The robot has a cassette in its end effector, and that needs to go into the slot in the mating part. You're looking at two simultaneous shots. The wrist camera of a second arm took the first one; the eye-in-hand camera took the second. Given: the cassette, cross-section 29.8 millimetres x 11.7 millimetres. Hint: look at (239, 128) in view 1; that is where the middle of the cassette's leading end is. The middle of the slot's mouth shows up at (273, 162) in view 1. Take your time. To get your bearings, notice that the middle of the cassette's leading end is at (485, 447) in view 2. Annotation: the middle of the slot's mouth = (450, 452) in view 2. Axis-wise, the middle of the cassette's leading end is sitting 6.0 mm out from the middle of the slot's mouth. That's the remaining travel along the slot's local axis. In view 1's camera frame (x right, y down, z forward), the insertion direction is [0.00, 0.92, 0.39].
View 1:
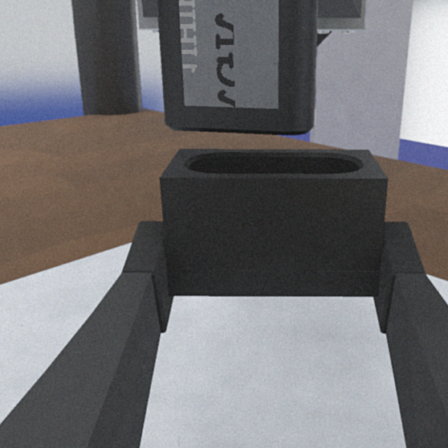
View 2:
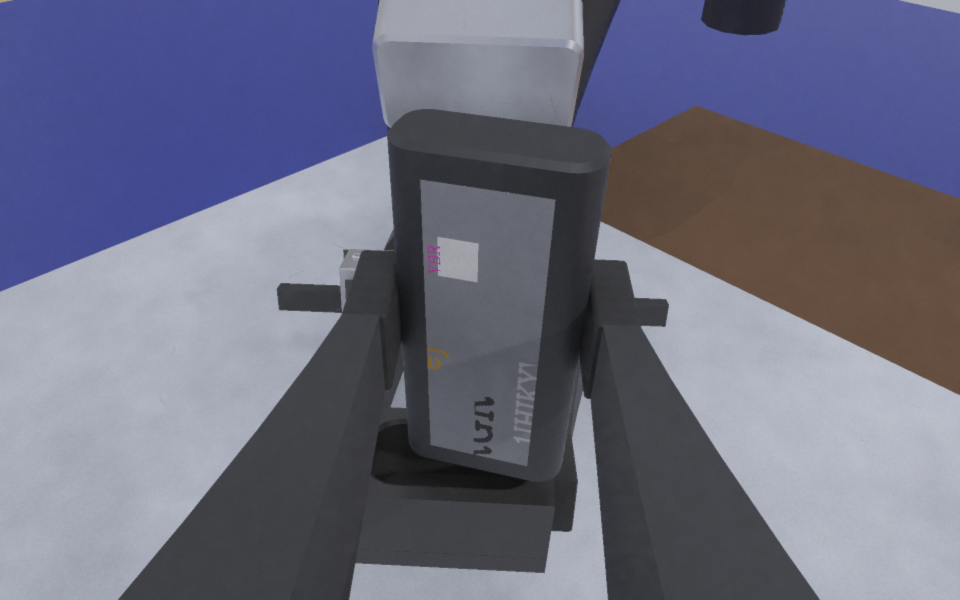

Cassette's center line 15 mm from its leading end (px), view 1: (237, 48)
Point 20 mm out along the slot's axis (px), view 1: (274, 55)
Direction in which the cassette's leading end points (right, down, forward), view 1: [0.00, 0.93, 0.38]
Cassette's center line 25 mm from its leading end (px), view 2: (489, 354)
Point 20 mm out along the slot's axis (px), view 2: (450, 383)
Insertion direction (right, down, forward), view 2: [-0.02, 0.77, 0.64]
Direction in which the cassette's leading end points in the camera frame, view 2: [-0.01, 0.76, 0.65]
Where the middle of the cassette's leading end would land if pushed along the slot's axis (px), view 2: (484, 467)
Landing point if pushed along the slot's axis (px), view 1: (240, 158)

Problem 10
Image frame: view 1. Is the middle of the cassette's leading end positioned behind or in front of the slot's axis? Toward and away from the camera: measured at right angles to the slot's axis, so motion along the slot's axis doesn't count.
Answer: Behind

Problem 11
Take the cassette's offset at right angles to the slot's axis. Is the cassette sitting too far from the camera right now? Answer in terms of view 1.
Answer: Yes

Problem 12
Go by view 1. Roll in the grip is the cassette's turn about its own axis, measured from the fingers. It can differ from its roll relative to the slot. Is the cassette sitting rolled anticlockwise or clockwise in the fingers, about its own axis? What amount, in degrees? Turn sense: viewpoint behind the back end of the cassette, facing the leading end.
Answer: 12° clockwise

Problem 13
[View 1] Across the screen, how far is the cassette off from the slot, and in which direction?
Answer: 7 mm to the left

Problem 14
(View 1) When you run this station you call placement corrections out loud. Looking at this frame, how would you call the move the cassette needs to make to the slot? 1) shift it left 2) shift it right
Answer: 2

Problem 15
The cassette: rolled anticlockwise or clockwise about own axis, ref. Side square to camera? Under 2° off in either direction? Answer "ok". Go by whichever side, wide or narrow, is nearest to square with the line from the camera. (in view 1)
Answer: Clockwise

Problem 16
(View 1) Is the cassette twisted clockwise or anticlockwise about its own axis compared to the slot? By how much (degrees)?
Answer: 12° clockwise

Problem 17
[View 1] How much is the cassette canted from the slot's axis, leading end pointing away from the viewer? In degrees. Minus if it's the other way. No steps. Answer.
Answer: -1

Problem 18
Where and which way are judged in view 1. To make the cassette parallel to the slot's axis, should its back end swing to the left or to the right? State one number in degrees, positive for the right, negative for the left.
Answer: 0

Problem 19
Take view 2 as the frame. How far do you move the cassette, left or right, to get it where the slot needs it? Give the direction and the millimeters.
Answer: 7 mm left

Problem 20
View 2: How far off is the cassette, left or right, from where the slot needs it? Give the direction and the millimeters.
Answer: 7 mm right
